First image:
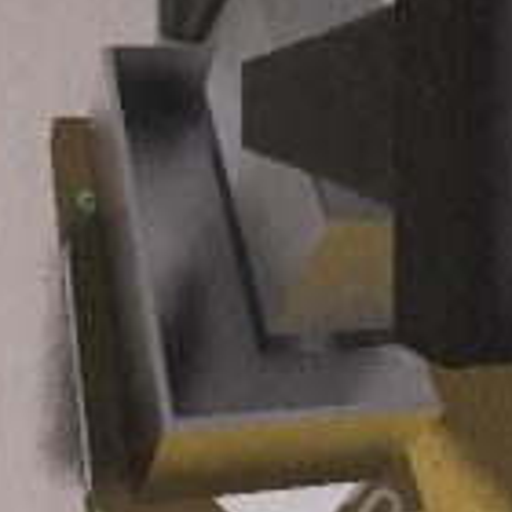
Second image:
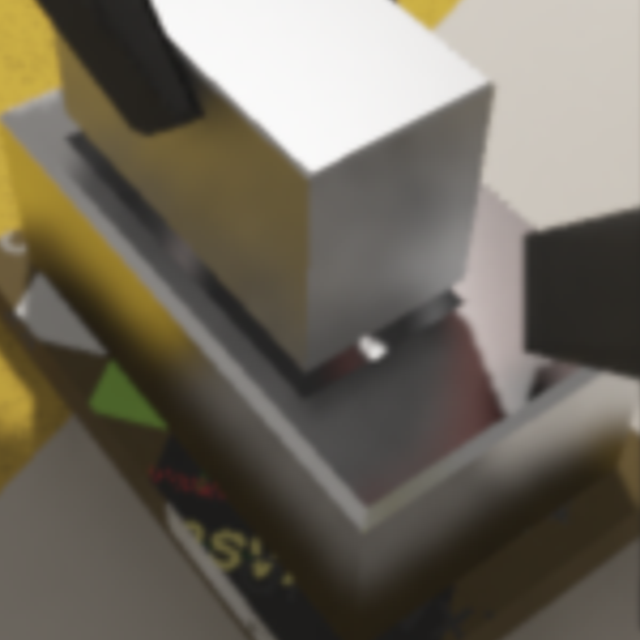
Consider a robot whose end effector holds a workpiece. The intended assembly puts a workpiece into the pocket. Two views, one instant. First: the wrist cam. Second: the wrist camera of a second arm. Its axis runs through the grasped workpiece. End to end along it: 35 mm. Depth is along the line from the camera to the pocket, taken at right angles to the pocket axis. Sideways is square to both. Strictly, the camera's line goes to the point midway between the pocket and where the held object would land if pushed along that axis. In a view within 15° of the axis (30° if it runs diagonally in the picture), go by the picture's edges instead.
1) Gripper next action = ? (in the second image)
It's lined up and straight, so slide it straight in.
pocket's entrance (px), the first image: (290, 213)
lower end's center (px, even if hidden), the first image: (296, 199)
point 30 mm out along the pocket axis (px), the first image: (336, 113)
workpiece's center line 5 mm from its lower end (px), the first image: (303, 184)
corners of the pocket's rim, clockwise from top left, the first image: (197, 102), (315, 103), (400, 345), (258, 354)
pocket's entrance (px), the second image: (255, 216)
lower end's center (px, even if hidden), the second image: (255, 195)
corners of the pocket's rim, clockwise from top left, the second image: (63, 137), (216, 68), (466, 302), (303, 400)
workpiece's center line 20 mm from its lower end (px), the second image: (253, 85)
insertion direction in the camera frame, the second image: [-0.03, 0.65, 0.76]
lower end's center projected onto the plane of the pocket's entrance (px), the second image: (256, 216)
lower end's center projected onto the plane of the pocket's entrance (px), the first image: (290, 212)
